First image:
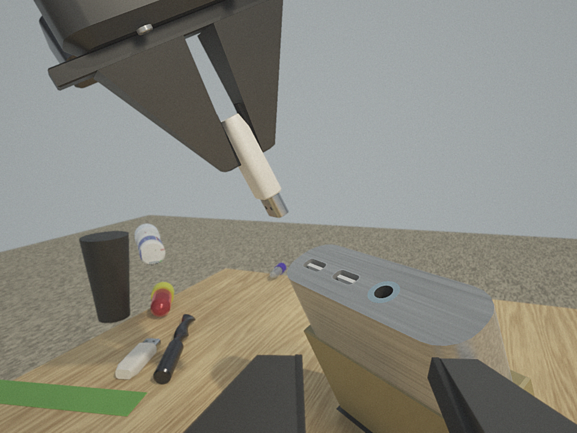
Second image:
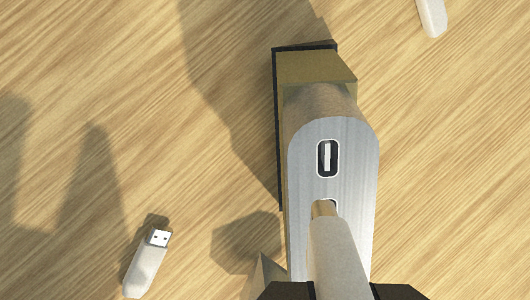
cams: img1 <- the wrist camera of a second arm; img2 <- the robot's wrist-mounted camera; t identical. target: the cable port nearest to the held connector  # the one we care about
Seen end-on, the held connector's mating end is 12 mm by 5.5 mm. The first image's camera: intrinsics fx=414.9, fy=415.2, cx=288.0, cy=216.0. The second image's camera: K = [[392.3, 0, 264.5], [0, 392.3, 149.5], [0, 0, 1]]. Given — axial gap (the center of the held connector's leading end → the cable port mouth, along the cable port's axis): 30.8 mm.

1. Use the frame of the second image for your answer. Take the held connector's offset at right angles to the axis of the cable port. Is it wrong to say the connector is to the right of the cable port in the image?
Yes
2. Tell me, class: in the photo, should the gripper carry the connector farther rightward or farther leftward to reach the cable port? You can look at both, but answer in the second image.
It should carry it farther rightward.
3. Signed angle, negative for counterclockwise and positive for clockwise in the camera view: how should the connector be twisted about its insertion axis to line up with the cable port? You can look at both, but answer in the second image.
-4.7°
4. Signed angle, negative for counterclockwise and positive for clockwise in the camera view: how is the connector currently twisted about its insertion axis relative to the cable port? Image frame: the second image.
4.7°
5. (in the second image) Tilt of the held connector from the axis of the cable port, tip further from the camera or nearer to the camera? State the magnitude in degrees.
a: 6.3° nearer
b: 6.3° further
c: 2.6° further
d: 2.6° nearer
b
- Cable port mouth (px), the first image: (314, 265)
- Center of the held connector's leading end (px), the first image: (278, 214)
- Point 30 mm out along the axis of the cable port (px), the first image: (289, 207)
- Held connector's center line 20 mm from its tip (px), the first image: (256, 171)
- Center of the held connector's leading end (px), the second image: (321, 221)
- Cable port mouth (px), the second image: (327, 158)
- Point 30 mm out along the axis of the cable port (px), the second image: (346, 215)
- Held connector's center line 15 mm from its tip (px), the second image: (330, 259)
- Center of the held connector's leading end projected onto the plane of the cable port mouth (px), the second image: (308, 162)
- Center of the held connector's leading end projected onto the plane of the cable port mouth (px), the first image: (305, 273)
